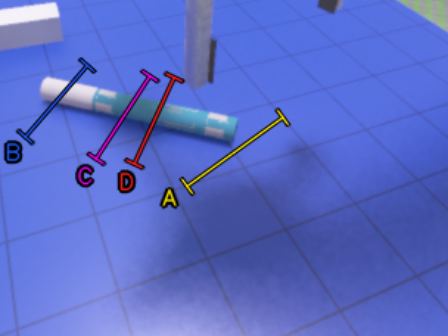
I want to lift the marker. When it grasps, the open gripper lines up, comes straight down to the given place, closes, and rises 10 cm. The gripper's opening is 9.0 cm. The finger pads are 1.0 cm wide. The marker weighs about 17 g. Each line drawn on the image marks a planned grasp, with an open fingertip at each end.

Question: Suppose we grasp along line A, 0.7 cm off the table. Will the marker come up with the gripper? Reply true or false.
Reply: false
